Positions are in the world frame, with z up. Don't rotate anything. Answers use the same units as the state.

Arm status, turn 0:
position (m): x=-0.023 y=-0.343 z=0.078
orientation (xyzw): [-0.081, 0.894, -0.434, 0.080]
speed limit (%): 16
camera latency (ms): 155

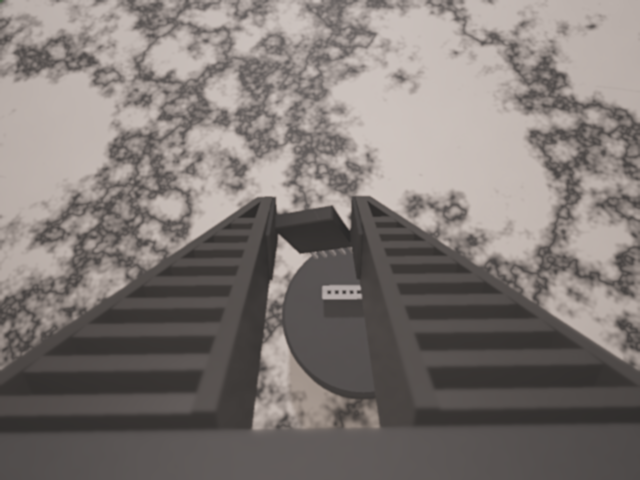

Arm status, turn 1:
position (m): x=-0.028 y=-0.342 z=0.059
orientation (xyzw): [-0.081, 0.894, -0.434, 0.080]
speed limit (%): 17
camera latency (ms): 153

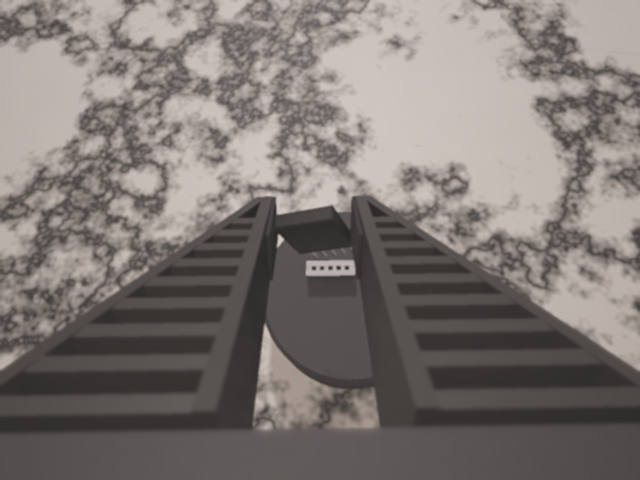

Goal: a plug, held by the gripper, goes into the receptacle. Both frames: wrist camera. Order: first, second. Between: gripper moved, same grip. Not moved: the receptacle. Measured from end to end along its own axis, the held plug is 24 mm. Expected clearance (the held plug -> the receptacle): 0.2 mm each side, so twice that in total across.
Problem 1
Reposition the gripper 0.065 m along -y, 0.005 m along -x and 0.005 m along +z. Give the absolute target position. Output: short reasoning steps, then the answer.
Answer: Now at x=-0.028 y=-0.342 z=0.059
Move by x=-0.005 y=-0.065 z=0.005
x: -0.028 - 0.005 = -0.033
y: -0.342 - 0.065 = -0.407
z: 0.059 + 0.005 = 0.064
=> x=-0.033 y=-0.407 z=0.064
